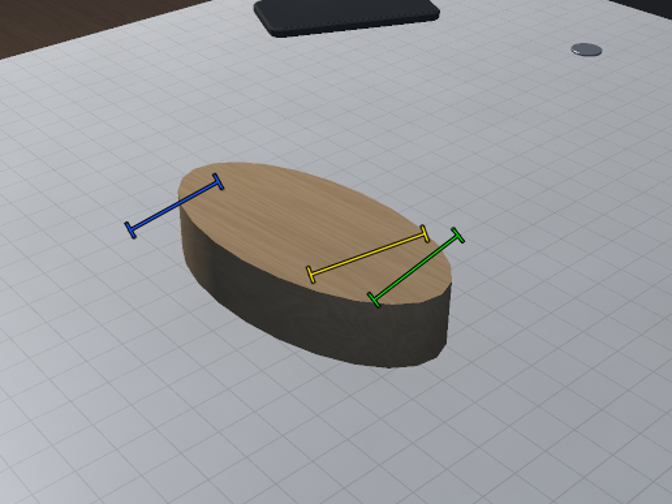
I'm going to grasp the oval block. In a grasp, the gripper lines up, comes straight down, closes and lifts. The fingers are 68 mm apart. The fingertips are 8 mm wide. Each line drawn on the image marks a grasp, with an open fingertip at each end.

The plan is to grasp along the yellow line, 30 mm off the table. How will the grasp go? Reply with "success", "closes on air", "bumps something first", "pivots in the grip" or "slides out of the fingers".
bumps something first
